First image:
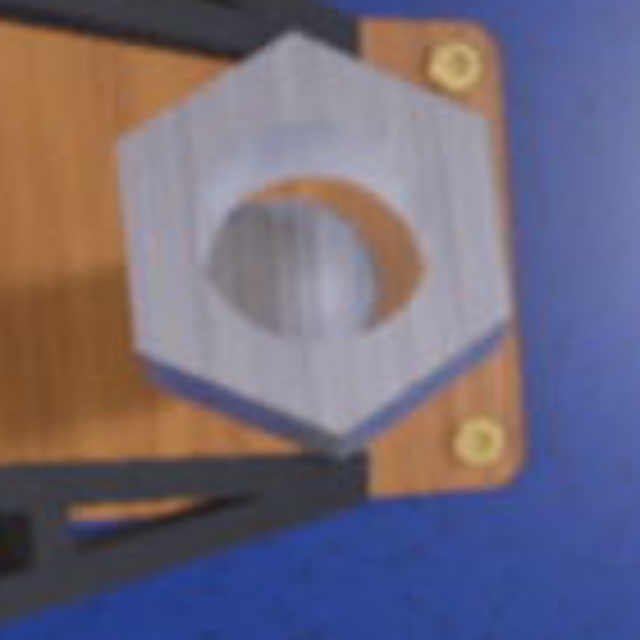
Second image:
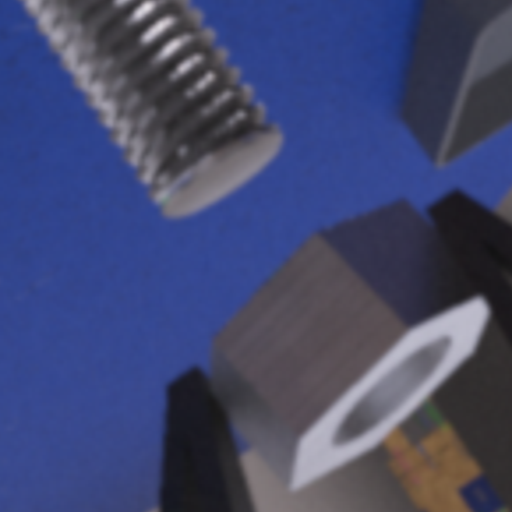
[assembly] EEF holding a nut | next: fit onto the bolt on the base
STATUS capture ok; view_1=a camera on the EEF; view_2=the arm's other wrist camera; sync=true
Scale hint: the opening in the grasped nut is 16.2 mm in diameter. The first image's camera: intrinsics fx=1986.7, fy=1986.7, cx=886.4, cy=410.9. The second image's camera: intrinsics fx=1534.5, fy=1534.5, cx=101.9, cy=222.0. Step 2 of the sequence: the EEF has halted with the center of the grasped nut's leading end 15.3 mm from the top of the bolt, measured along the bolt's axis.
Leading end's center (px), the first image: [316, 276]
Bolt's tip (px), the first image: [287, 288]
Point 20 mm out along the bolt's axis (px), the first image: [326, 271]
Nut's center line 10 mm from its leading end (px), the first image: [316, 243]
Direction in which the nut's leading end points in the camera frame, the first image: [-0.27, 0.18, 0.95]
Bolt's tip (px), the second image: [224, 178]
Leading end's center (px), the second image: [303, 297]
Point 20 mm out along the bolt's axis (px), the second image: [329, 334]
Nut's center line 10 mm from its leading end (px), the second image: [367, 366]
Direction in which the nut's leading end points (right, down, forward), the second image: [-0.61, -0.68, 0.41]
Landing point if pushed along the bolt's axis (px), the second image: [223, 179]
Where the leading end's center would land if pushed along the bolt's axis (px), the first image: [287, 289]
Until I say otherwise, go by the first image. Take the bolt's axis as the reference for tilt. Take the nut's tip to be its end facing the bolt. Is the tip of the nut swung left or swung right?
It's swung right.
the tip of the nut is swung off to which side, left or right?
right
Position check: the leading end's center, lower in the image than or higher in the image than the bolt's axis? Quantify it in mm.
0 mm
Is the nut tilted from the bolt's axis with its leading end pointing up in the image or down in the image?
Down
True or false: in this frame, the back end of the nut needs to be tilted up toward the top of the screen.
False
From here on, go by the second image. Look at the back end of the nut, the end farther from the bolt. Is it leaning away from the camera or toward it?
Toward it
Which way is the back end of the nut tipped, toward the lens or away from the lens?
Toward the lens
